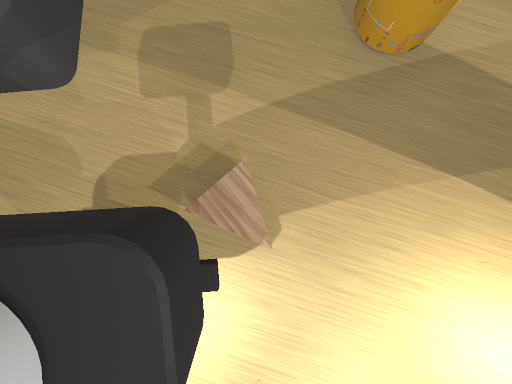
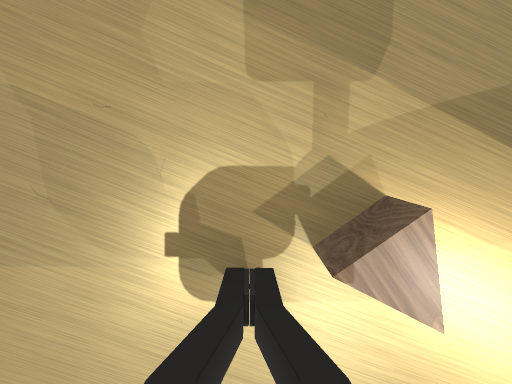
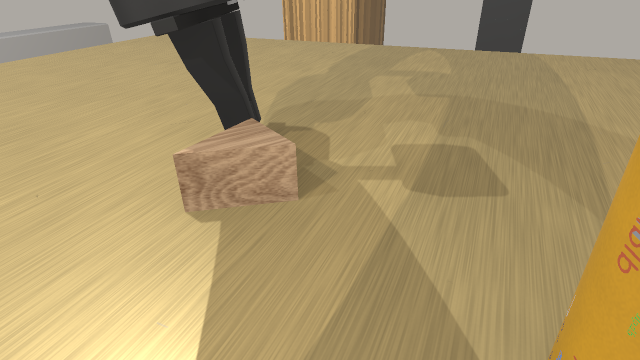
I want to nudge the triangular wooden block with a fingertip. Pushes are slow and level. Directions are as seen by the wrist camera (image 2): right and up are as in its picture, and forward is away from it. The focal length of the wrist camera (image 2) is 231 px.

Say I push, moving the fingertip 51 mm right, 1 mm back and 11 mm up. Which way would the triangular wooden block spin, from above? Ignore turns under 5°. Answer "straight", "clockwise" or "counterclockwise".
clockwise

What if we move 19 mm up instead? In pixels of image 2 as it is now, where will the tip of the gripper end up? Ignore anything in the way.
[249, 241]

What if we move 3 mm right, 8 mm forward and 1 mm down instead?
[255, 279]
